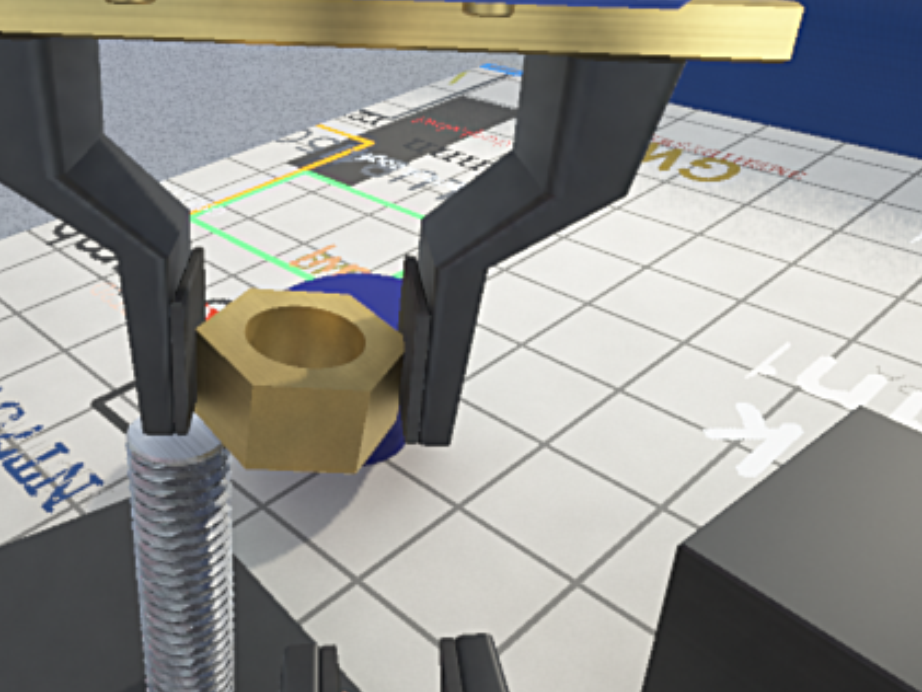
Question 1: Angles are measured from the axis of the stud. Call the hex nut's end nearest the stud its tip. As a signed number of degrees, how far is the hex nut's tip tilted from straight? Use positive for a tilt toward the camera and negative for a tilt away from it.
-2.2°
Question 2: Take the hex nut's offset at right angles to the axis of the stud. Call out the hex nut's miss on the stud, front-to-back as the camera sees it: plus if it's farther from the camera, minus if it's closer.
-4.5 mm
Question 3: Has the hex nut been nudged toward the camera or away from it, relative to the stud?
Toward it
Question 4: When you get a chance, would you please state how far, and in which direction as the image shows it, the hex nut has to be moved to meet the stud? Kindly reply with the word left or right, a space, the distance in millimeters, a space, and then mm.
left 17.2 mm
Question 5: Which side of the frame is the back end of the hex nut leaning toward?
Right
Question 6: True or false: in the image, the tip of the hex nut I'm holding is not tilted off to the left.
False
